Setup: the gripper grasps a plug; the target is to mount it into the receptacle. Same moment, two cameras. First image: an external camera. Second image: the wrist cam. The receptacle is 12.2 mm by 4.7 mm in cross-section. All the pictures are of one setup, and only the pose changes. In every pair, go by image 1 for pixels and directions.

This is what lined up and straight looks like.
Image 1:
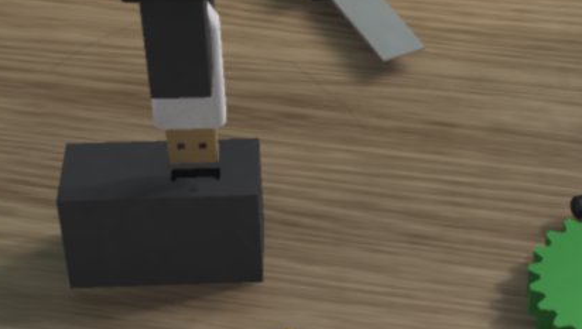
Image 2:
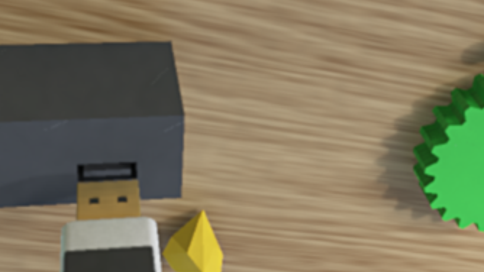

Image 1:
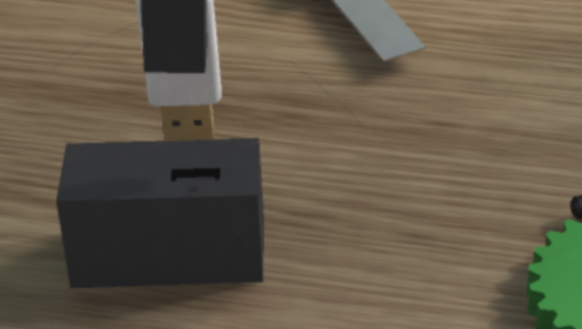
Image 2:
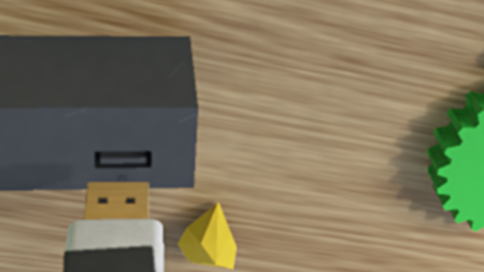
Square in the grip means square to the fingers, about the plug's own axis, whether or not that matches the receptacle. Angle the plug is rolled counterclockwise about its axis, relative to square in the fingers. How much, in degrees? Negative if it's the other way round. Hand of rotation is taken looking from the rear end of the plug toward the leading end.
0
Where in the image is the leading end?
(189, 135)
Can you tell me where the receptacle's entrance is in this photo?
(195, 174)
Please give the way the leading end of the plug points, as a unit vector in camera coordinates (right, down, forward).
[0.00, 0.80, 0.60]
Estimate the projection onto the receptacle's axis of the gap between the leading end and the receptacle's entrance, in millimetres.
11 mm

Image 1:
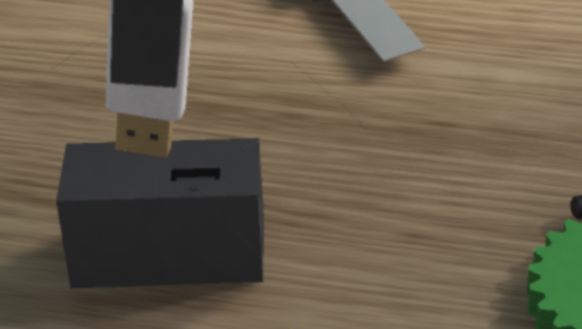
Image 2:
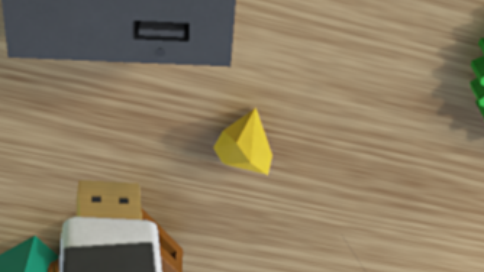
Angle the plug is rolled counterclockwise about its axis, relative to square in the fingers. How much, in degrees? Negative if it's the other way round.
-8
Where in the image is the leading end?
(143, 147)
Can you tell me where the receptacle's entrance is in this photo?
(195, 174)
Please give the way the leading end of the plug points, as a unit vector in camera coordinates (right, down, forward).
[-0.14, 0.79, 0.59]
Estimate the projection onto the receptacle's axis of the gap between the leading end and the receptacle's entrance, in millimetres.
27 mm

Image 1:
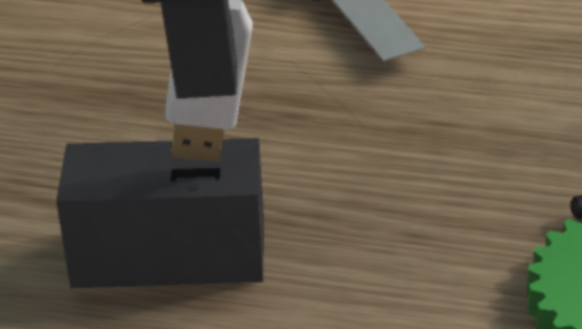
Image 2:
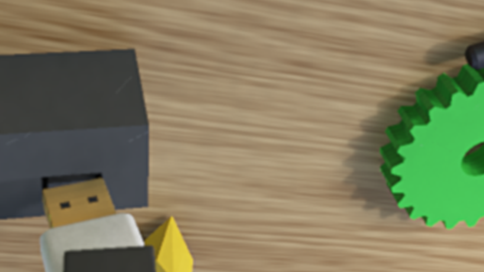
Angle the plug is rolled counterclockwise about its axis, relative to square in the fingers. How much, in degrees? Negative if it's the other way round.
0
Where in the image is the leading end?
(195, 154)
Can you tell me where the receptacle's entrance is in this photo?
(195, 174)
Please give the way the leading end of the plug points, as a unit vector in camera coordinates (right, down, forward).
[-0.19, 0.78, 0.59]
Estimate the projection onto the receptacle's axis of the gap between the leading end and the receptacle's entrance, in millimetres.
5 mm
